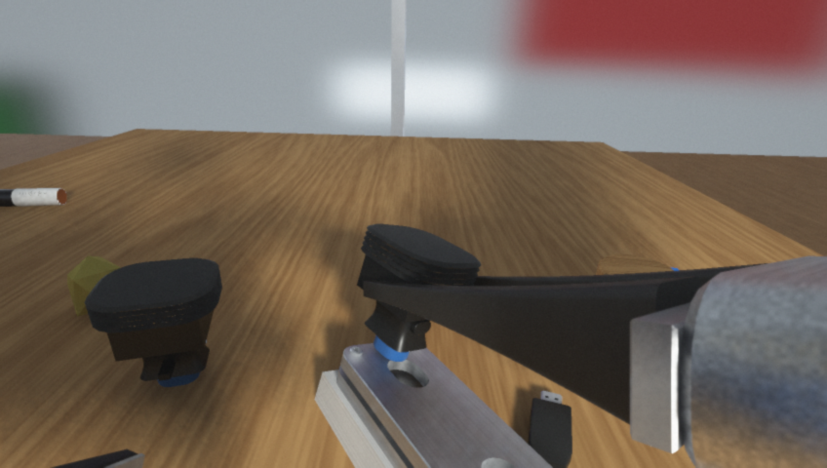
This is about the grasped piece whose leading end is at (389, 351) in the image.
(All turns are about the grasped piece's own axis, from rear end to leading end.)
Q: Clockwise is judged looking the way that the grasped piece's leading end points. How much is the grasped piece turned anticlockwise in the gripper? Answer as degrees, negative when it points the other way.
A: 4

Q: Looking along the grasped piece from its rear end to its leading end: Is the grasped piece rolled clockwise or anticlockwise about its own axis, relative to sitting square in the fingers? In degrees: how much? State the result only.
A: 4° anticlockwise

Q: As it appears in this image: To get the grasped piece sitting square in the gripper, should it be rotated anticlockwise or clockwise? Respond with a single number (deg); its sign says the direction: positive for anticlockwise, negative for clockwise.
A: -4

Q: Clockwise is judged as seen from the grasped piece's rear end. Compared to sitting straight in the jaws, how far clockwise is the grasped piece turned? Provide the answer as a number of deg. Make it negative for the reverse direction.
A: -4
